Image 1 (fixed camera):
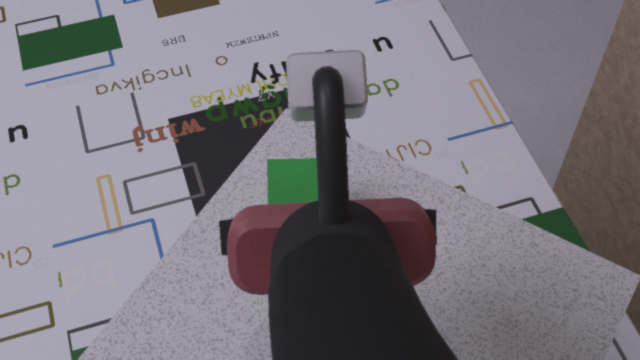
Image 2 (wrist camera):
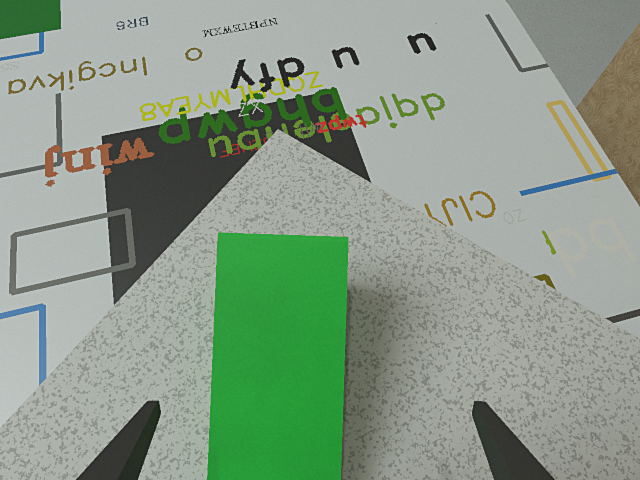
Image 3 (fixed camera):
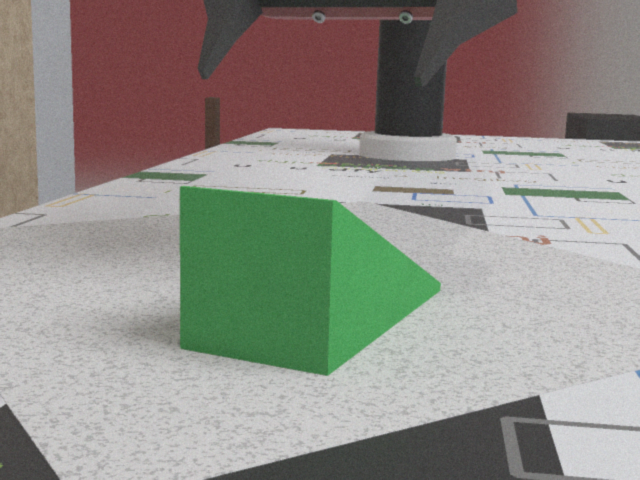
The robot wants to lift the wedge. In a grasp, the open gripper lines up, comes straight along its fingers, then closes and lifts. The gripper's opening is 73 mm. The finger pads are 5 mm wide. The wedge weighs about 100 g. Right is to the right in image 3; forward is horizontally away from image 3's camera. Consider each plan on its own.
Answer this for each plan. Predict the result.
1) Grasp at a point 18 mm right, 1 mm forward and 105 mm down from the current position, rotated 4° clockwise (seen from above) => A finger hits the table on the way in.
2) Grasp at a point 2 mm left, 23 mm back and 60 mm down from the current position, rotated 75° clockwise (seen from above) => A finger hits the wedge on the way in.
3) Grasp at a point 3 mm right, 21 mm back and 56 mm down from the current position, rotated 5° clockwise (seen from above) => It's held firmly, and lifts cleanly.
